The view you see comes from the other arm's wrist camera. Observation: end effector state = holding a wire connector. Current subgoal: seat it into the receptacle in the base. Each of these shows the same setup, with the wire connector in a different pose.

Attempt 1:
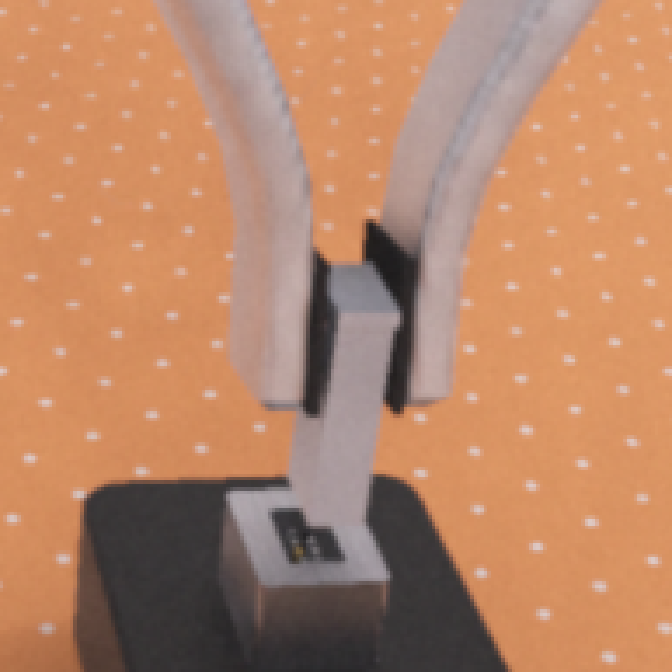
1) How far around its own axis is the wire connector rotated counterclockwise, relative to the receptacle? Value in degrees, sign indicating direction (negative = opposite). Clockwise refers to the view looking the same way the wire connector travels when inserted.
0
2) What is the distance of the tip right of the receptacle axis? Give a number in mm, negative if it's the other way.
1.6
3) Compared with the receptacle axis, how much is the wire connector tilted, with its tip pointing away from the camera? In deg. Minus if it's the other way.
-1
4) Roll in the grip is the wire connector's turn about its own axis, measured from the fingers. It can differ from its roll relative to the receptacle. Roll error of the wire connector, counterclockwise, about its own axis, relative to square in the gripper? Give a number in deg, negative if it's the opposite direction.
0
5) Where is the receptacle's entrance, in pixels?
(306, 534)
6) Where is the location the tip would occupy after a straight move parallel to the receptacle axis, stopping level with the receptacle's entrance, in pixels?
(319, 537)
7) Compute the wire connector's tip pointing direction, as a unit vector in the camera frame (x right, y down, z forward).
[-0.09, 0.88, 0.48]
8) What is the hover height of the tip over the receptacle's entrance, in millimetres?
5.0 mm

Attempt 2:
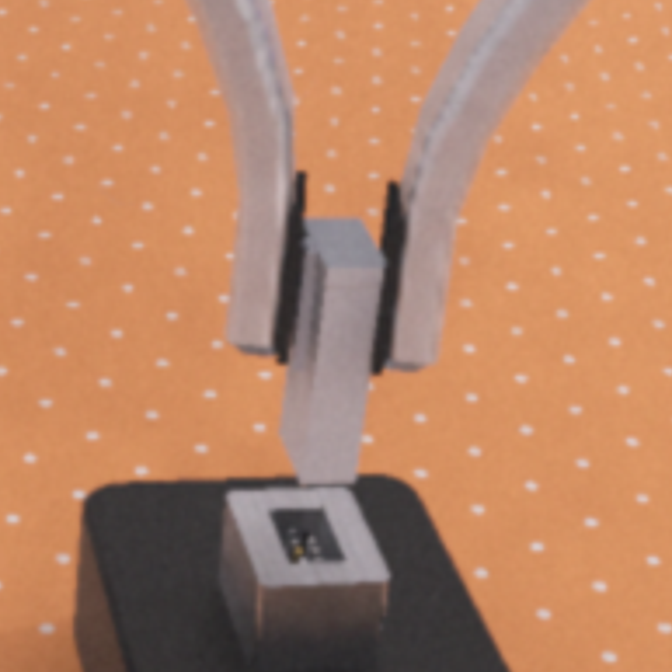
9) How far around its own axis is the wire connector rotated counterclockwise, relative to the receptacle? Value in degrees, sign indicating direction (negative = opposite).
0
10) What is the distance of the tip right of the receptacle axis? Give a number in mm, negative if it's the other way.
0.0
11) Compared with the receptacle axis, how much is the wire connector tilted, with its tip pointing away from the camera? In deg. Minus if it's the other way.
0
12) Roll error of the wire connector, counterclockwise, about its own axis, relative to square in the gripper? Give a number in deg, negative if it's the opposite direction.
16
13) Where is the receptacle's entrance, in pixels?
(306, 534)
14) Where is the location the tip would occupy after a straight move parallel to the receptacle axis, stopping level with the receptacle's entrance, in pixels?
(306, 535)
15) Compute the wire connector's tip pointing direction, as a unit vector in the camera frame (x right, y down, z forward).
[-0.08, 0.87, 0.49]
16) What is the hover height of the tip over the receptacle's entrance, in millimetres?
10.5 mm

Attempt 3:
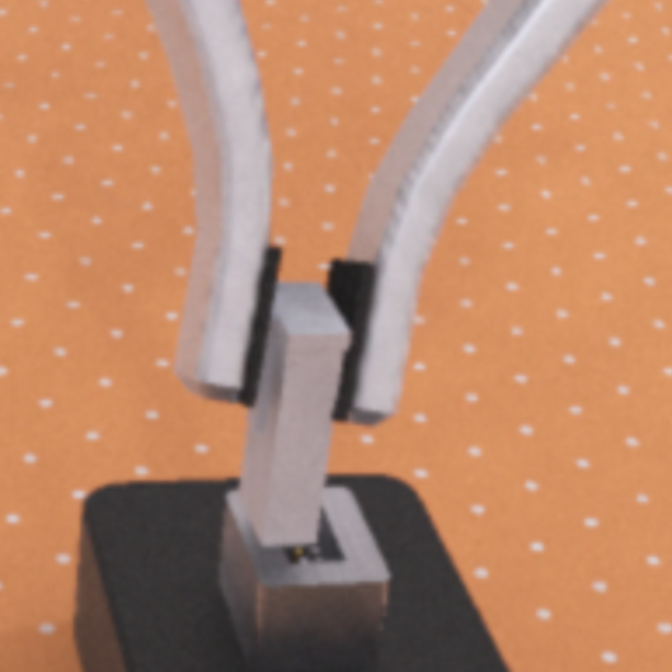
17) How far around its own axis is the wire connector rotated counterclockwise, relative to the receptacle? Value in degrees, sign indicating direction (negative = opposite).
2
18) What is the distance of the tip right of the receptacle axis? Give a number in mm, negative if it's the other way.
-3.7
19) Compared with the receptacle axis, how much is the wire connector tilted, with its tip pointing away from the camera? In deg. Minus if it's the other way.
-1
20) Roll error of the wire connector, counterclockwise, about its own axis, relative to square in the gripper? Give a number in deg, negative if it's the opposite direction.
9
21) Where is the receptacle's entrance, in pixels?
(306, 534)
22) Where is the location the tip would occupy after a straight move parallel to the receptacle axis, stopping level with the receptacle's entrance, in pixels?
(274, 538)
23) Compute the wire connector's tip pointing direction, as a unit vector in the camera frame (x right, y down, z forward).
[-0.09, 0.87, 0.48]
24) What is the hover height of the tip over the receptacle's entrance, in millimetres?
2.5 mm

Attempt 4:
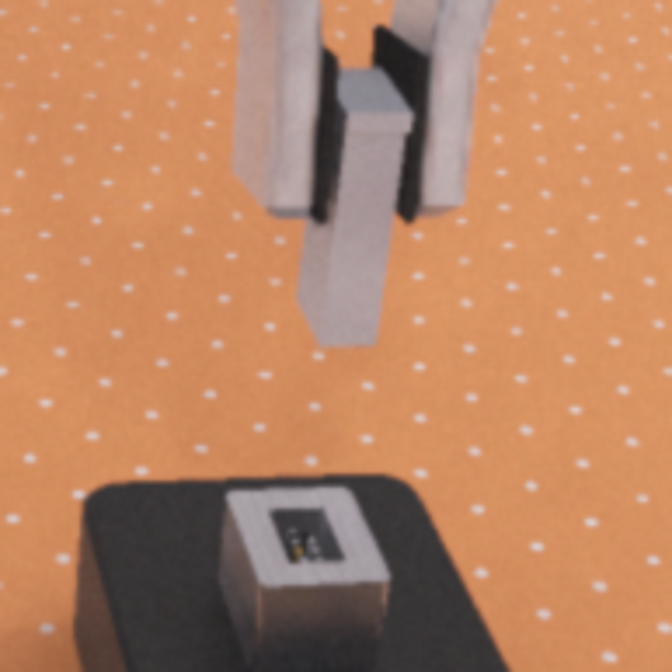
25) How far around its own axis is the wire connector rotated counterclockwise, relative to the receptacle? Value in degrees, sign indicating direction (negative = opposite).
0
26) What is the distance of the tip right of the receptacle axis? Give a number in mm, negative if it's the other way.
0.1
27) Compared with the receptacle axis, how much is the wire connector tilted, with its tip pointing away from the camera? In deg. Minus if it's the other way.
0
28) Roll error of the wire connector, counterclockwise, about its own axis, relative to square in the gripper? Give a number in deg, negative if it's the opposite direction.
0
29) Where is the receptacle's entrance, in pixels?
(306, 534)
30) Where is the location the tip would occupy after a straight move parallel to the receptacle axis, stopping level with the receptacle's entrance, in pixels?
(307, 534)
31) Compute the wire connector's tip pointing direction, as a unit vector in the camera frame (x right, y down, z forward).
[-0.08, 0.87, 0.49]
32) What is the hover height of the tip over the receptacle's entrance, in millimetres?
28.4 mm

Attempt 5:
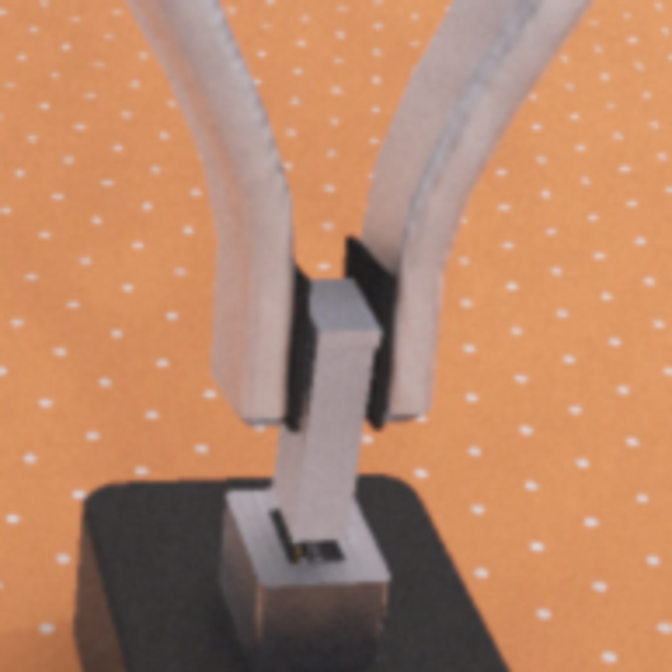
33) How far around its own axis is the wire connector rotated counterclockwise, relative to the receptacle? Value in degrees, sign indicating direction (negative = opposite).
0
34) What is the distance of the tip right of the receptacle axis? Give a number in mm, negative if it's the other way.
0.0
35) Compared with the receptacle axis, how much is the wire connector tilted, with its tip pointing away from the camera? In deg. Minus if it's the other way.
0
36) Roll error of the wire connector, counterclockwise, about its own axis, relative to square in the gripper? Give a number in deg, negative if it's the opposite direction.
0
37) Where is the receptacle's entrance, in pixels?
(306, 534)
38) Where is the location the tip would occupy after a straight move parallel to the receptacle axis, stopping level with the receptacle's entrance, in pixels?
(306, 534)
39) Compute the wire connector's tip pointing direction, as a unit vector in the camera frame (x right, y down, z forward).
[-0.08, 0.87, 0.49]
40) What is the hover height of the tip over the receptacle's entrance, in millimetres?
2.7 mm
